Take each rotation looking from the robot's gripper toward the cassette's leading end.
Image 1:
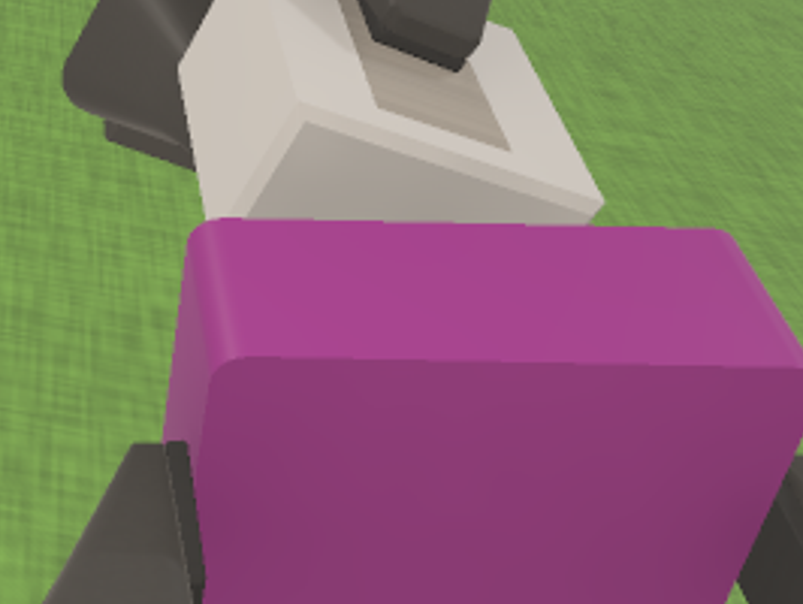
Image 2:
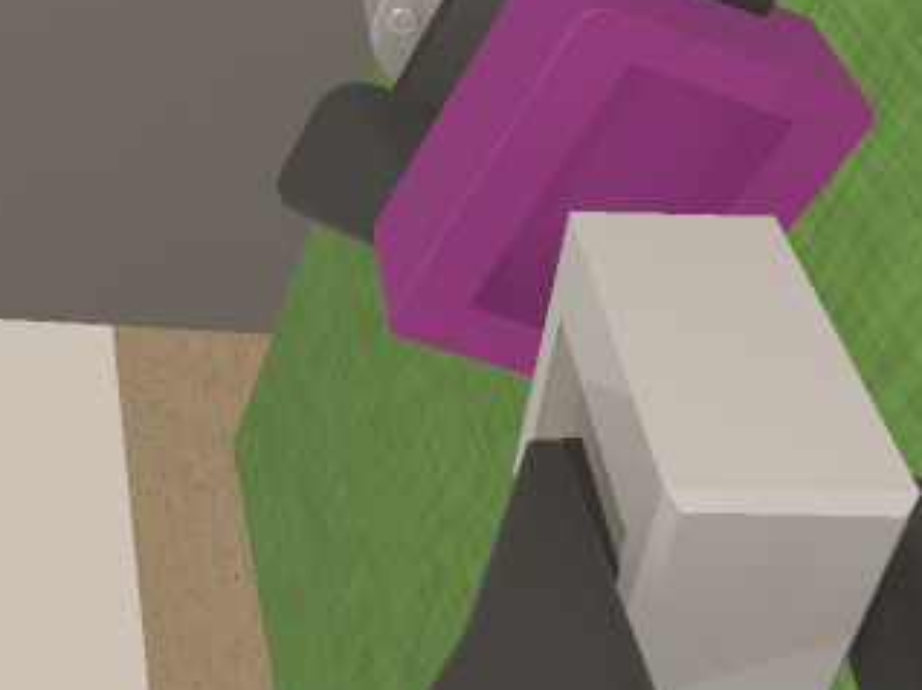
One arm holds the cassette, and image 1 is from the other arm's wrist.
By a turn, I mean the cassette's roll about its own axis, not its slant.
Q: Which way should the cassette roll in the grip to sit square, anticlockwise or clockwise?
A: anticlockwise
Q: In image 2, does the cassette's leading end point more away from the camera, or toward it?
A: away
